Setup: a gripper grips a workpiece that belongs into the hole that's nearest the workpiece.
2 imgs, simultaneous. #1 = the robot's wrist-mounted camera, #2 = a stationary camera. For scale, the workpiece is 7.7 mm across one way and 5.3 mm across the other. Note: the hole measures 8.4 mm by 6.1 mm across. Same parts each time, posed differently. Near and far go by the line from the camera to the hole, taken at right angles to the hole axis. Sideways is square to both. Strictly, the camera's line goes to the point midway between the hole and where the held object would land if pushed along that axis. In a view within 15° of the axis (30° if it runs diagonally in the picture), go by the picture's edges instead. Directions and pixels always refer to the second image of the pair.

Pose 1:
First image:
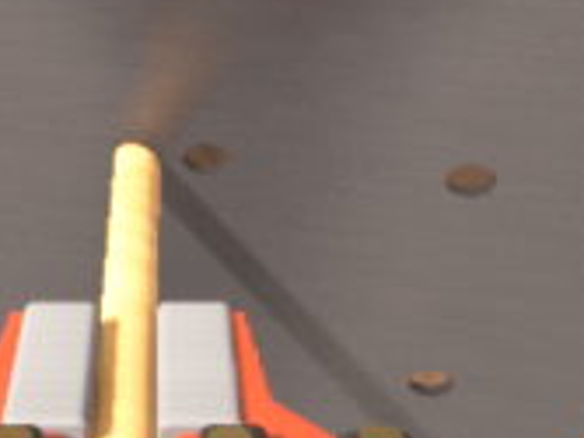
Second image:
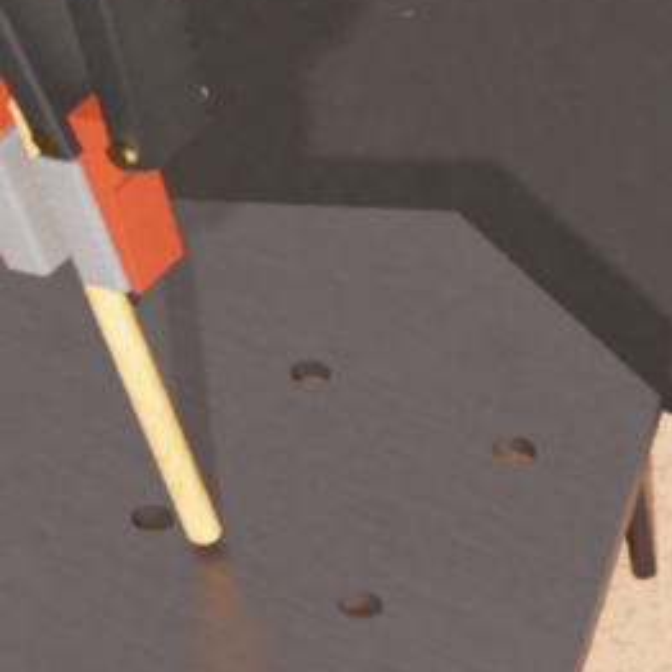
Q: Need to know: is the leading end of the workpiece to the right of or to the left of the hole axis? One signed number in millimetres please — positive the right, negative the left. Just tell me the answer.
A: +7.6
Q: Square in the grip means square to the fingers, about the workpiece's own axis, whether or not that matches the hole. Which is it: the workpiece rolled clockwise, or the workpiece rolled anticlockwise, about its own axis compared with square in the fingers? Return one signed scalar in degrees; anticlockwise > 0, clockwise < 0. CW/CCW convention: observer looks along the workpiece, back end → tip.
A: -28
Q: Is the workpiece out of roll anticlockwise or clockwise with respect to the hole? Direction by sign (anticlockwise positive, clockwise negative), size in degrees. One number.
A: -26
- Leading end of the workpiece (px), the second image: x=204, y=530
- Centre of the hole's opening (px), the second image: x=152, y=518

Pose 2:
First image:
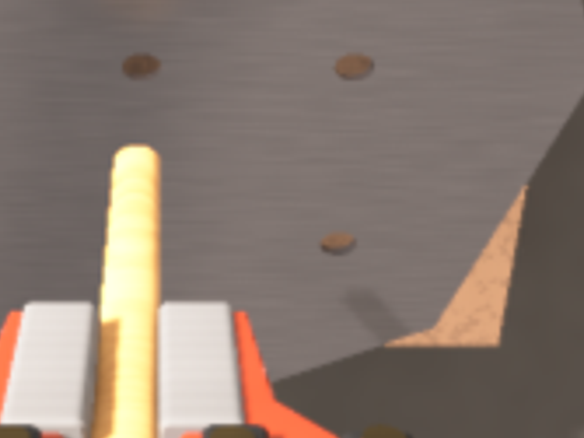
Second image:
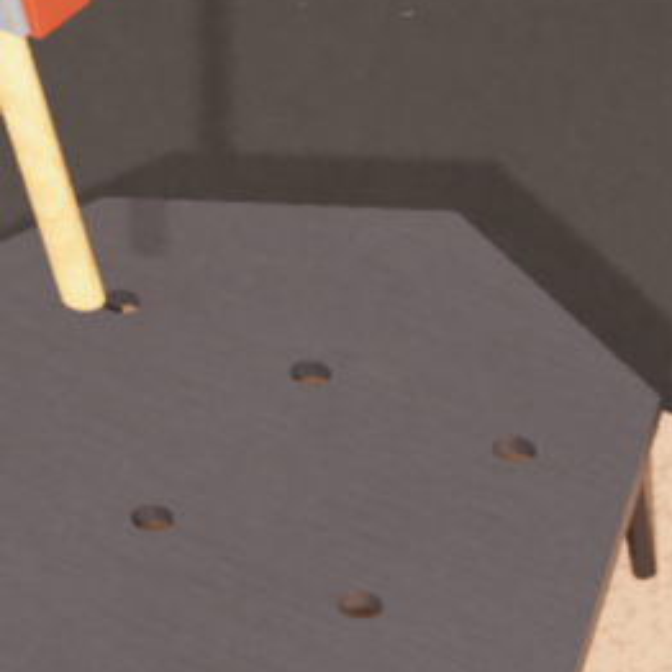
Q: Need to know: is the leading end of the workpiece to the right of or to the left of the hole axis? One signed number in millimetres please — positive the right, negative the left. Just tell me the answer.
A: 0.0
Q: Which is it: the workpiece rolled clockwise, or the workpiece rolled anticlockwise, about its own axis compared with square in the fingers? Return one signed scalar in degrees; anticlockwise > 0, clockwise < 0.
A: 0
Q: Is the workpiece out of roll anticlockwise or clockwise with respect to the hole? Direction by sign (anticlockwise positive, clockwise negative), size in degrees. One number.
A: 0
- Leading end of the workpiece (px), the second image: x=83, y=298
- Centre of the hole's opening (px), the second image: x=152, y=518

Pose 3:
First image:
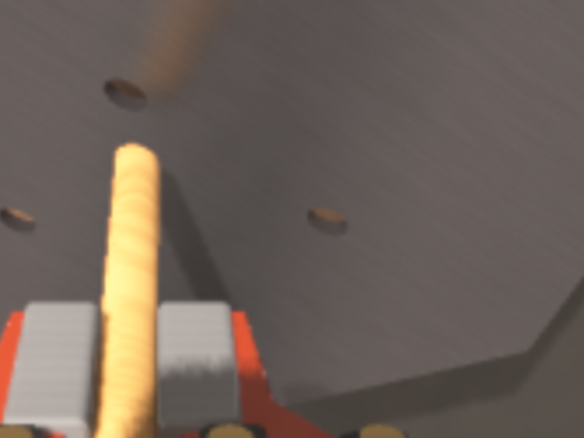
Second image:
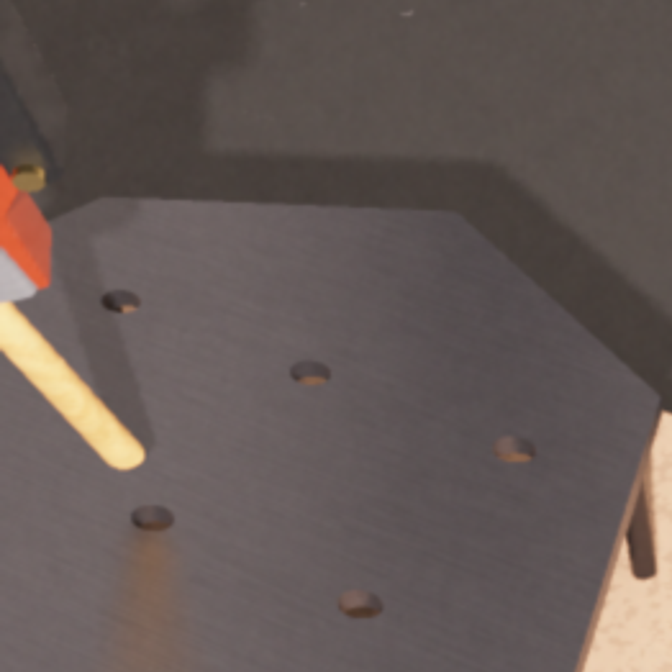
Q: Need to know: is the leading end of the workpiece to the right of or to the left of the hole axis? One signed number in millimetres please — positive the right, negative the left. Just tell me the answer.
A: -1.2
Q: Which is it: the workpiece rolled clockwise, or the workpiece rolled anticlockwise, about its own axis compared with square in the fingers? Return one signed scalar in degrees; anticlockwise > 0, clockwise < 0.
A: -26
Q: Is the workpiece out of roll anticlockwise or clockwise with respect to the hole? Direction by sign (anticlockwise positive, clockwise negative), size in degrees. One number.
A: +8
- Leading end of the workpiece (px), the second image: x=124, y=454
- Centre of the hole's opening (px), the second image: x=152, y=518

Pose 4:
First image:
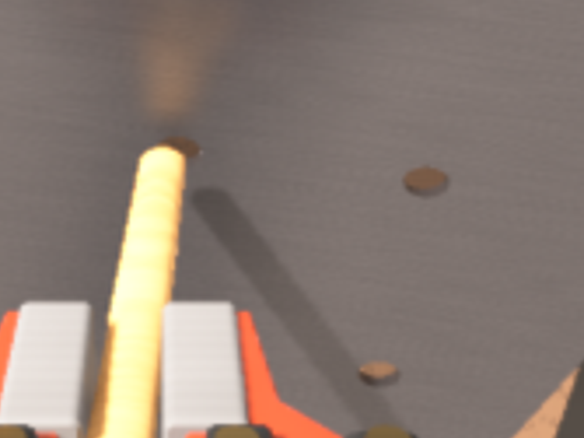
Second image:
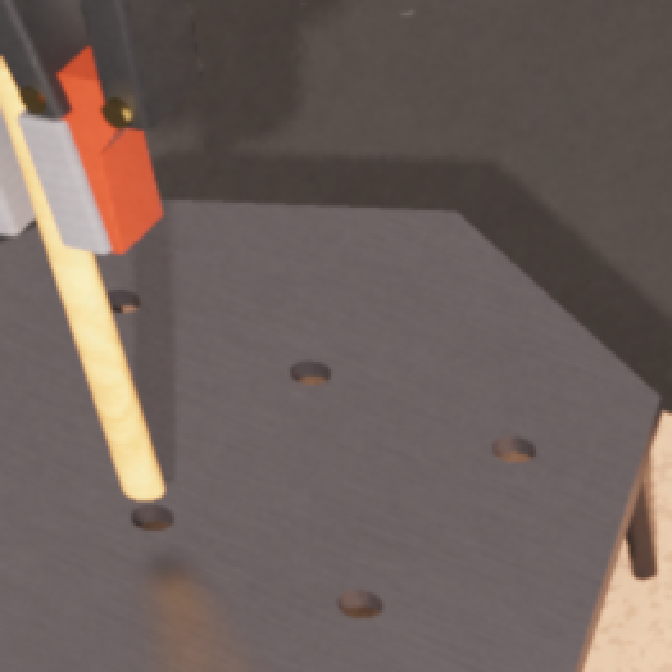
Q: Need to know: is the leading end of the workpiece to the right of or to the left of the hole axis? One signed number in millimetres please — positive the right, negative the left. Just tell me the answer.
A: +0.1
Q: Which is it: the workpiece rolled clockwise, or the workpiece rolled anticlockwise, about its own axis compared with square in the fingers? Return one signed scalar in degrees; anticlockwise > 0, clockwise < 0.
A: 0
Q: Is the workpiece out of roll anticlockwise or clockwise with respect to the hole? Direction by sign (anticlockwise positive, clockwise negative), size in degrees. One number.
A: +6
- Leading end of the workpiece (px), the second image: x=143, y=488
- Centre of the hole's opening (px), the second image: x=152, y=518
